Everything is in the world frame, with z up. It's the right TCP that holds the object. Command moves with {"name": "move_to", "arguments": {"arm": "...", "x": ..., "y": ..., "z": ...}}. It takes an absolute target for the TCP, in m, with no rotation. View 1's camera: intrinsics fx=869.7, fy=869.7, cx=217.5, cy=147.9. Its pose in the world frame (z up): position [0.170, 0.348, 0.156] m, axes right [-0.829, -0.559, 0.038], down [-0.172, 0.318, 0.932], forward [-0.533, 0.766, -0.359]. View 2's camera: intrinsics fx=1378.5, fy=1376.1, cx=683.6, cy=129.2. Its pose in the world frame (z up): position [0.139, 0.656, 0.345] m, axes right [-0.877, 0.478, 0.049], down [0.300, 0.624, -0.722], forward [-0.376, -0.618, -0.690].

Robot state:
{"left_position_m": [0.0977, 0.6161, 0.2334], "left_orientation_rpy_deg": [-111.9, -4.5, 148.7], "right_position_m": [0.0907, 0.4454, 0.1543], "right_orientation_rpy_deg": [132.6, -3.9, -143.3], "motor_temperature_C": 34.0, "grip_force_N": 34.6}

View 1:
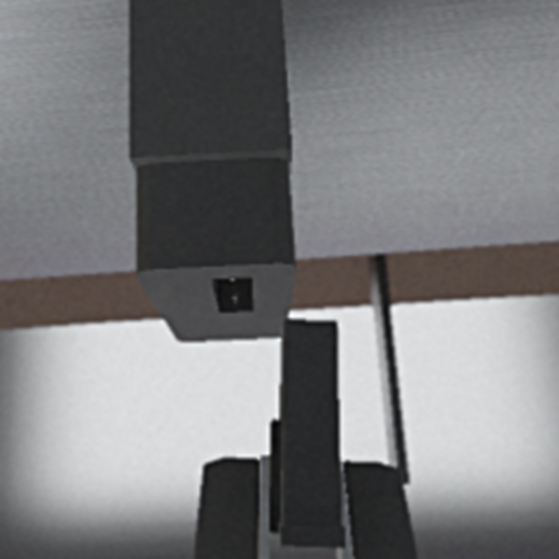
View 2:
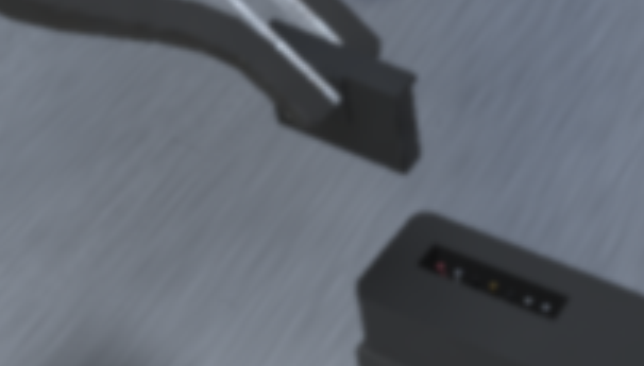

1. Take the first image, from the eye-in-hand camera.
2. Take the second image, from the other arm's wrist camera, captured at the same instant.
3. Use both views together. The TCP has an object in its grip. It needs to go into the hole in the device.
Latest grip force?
34.6 N

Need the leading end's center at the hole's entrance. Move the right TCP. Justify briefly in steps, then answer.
Now at [0.0907, 0.4454, 0.1543]
Move by [-0.0159, 0.0388, -0.0138]
x: 0.0907 - 0.0159 = 0.0748
y: 0.4454 + 0.0388 = 0.4842
z: 0.1543 - 0.0138 = 0.1405
Answer: {"name": "move_to", "arguments": {"arm": "right", "x": 0.0748, "y": 0.4842, "z": 0.1405}}

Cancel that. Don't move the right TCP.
{"name": "move_to", "arguments": {"arm": "right", "x": 0.0907, "y": 0.4454, "z": 0.1543}}
